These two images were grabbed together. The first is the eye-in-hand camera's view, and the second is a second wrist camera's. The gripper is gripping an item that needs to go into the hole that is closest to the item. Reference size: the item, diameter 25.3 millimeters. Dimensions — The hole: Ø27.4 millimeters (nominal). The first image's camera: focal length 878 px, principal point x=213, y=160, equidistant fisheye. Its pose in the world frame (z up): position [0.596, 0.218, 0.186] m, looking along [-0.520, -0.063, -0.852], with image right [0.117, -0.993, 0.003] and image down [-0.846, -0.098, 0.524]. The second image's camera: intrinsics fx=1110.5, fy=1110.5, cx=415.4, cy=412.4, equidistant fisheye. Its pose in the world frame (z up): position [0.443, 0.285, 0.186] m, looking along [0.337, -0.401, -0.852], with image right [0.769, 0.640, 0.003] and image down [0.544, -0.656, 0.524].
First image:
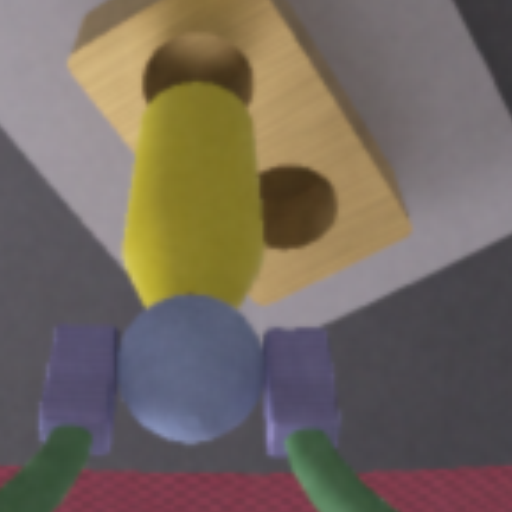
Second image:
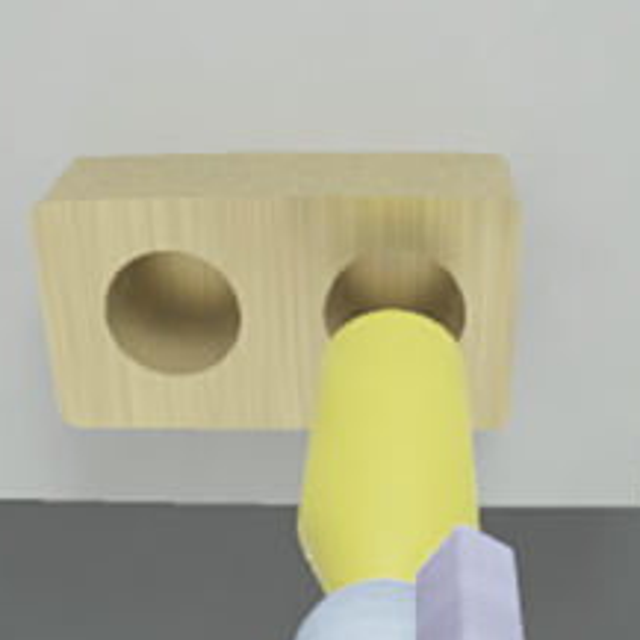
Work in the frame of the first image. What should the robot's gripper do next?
It's lined up and straight, so slide it straight in.
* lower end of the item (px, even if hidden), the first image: x=196, y=133
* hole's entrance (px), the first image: x=198, y=85
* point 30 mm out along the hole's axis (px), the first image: x=196, y=148
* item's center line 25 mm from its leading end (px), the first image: x=195, y=197
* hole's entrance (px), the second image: x=394, y=315
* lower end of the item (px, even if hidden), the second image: x=392, y=375
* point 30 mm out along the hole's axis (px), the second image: x=392, y=395
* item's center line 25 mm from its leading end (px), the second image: x=390, y=456
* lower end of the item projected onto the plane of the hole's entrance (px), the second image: x=394, y=315
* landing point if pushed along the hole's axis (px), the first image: x=198, y=85
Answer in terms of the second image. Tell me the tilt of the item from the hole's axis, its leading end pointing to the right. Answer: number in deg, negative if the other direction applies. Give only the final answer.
0
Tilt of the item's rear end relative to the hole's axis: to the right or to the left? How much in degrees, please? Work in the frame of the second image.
0°
